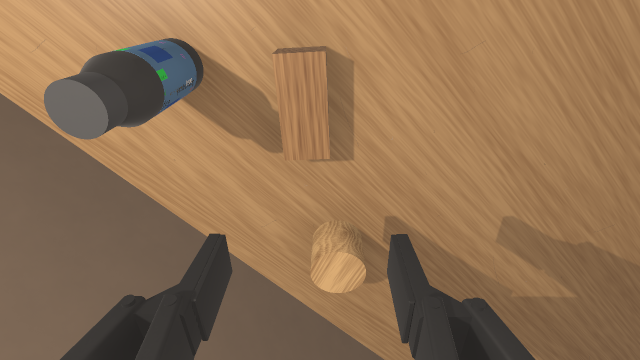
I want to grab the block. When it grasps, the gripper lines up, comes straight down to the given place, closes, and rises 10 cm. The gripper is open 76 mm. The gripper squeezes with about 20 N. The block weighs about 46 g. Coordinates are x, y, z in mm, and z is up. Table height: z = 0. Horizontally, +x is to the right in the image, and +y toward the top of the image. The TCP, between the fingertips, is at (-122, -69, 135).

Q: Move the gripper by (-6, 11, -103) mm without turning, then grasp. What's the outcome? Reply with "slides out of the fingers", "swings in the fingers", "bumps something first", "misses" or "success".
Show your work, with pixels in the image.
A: Open fingertips: (257, 147) and (359, 146)
Their height above the table: 32 mm
Way in: clear.
Between the pads: nothing. They close 4 mm short of it.
Answer: misses

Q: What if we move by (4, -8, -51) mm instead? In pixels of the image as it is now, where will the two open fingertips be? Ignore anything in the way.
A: (258, 207) and (380, 207)

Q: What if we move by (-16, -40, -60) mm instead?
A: (238, 237) and (346, 237)

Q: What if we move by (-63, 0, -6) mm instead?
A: (106, 242) and (257, 243)

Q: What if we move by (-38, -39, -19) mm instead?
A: (182, 280) and (311, 281)
